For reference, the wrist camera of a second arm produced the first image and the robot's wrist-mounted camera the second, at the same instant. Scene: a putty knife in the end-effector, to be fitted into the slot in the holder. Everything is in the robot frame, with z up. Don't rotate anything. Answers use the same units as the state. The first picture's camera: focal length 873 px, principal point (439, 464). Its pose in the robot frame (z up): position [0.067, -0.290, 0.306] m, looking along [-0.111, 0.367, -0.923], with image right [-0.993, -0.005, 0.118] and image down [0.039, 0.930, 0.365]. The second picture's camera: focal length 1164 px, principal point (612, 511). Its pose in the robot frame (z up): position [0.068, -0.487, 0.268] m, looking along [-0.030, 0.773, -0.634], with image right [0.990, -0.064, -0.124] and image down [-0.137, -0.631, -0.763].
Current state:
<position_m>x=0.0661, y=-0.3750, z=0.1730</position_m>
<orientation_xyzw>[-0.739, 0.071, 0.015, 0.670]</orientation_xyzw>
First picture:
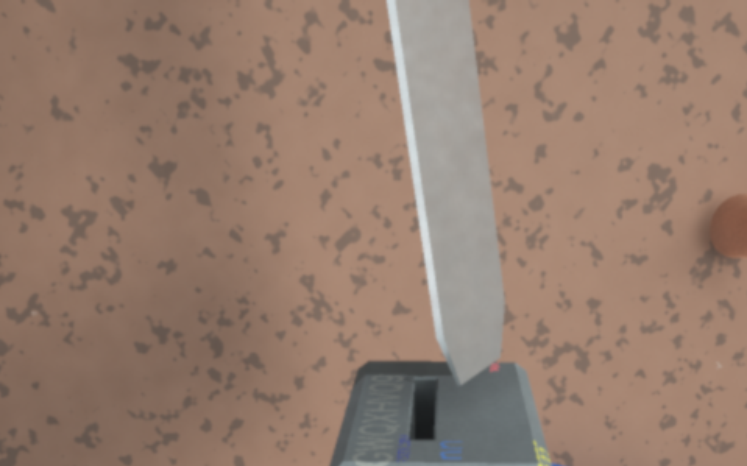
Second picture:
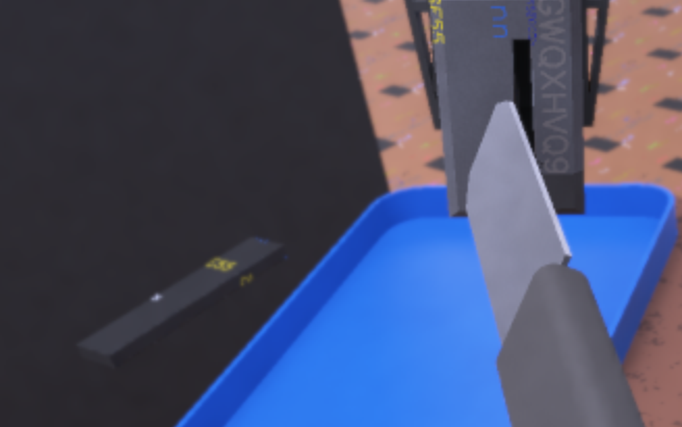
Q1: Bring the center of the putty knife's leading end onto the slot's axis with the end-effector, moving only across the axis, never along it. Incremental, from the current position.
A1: x=0.0091, y=0.0002, z=0.0043
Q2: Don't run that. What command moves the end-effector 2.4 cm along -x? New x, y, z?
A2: x=0.0421, y=-0.3750, z=0.1730
